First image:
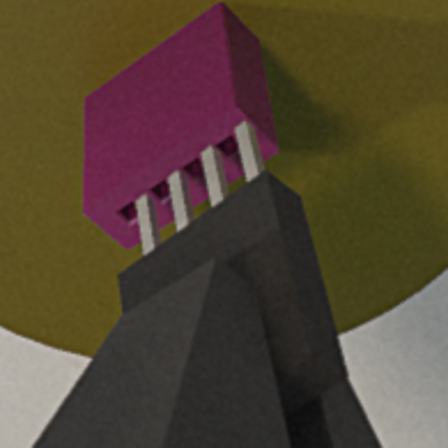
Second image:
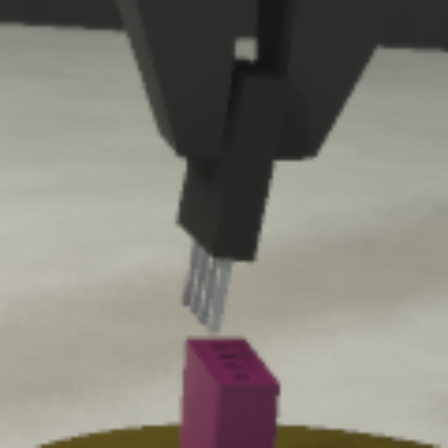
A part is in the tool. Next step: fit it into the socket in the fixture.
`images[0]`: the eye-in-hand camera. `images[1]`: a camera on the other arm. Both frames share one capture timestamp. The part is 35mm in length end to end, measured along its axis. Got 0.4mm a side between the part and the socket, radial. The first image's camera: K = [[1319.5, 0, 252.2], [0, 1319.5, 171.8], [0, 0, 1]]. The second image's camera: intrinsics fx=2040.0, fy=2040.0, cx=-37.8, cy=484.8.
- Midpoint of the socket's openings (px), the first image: (179, 181)
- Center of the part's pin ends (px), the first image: (193, 164)
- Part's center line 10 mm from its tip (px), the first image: (206, 228)
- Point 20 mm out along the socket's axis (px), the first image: (188, 298)
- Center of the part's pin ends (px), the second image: (199, 318)
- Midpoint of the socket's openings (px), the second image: (231, 360)
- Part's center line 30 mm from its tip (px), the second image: (240, 106)
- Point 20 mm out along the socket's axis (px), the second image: (241, 218)
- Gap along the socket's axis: 0.0047 m
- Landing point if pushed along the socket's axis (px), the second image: (196, 350)
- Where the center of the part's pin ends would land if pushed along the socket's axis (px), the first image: (191, 139)
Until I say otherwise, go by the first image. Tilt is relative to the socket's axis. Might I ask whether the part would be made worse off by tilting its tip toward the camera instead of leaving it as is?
Yes
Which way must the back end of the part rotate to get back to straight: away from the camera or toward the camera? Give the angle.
Toward the camera, 6°
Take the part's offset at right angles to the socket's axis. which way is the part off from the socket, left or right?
right
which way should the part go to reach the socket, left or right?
left
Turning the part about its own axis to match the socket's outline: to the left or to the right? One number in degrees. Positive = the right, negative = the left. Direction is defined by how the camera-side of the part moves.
3
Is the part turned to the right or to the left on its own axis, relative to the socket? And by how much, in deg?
Left, 3°
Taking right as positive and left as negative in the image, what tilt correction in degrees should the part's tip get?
4°
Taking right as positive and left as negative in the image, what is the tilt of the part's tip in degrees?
-4°
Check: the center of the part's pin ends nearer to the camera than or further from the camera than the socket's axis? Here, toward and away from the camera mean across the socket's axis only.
Nearer
